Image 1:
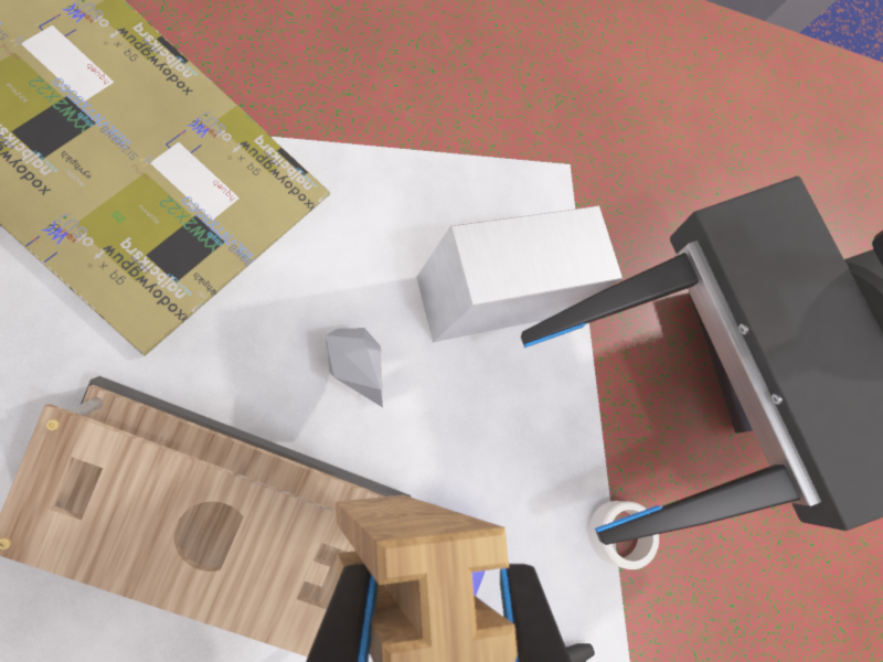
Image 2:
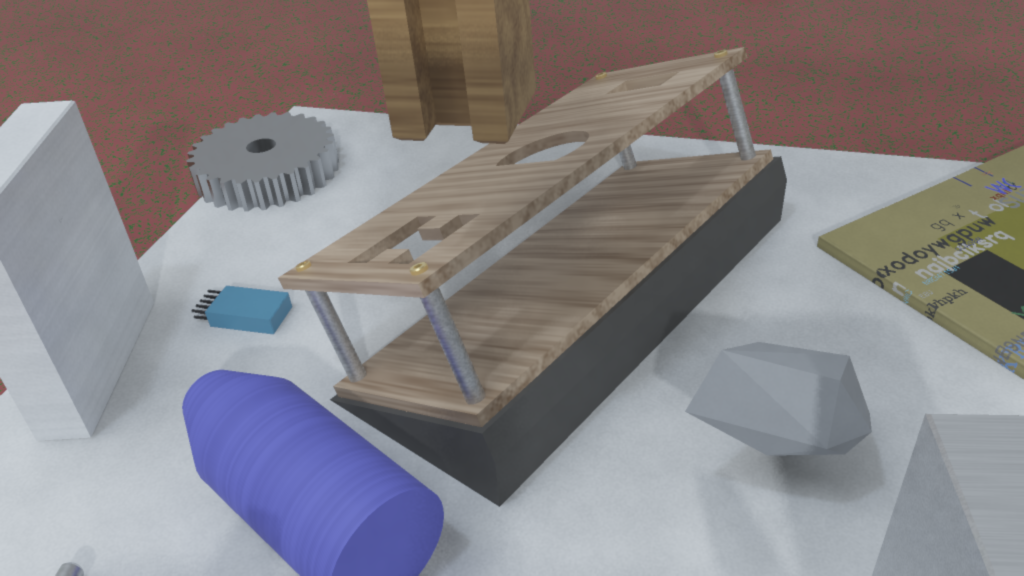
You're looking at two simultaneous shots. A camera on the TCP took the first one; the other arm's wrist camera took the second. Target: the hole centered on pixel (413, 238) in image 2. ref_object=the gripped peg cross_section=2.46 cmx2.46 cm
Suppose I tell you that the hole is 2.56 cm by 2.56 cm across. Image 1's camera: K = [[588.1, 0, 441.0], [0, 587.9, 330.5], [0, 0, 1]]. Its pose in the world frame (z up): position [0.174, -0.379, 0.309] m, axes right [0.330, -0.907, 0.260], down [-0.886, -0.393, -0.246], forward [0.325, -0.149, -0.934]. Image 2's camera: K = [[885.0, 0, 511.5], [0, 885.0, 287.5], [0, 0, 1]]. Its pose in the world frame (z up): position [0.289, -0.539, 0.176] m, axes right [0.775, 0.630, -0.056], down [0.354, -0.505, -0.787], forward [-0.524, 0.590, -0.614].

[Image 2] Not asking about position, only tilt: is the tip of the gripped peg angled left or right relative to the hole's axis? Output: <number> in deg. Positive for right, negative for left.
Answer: -11.9
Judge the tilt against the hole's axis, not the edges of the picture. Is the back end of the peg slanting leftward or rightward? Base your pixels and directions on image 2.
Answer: It slants rightward.
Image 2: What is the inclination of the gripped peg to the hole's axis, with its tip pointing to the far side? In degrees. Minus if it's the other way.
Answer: +15.7
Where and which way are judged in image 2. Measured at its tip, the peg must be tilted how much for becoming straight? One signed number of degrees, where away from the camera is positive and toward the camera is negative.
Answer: -15.7°
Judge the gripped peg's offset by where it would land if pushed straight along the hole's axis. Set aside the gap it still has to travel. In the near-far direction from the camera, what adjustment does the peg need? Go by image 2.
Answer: Move it farther from the camera.
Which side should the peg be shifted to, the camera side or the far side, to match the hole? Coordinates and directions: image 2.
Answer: The far side, 27.7 mm.
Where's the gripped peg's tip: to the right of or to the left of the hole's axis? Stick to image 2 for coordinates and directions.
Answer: Right
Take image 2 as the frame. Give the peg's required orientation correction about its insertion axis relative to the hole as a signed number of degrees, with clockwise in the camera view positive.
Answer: 25.0°
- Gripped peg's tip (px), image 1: [371, 533]
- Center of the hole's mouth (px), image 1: [338, 581]
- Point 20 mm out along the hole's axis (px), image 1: [335, 609]
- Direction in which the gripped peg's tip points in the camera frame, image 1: [-0.24, 0.21, 0.95]
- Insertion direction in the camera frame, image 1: [-0.12, -0.11, 0.99]
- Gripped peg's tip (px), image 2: [467, 118]
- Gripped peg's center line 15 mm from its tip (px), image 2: [458, 50]
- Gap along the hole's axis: 28.2 mm
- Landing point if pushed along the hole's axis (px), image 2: [513, 235]
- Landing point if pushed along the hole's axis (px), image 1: [371, 502]
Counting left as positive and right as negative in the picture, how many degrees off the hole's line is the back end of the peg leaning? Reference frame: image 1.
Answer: -6.3°
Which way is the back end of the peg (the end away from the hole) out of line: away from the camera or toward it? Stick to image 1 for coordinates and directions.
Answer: Toward it
